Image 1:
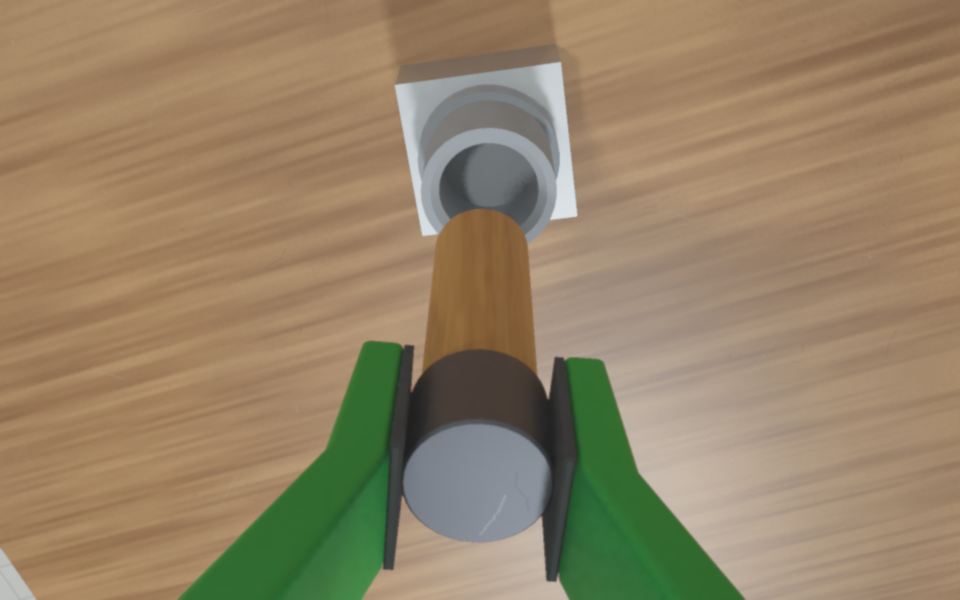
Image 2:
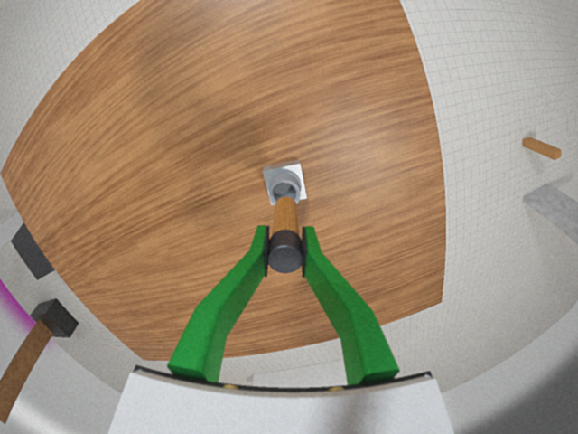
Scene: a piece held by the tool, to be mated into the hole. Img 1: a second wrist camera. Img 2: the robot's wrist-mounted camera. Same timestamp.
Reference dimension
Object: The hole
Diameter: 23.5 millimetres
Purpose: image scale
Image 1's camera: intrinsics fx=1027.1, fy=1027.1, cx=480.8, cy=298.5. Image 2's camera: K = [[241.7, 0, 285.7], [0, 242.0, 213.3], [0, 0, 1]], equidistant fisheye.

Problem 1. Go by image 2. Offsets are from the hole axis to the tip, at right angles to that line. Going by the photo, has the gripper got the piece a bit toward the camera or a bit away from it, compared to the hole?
A bit toward the camera, 1.4 mm.

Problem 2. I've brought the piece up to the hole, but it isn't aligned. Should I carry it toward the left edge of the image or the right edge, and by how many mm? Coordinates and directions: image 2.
The left edge, 1.4 mm
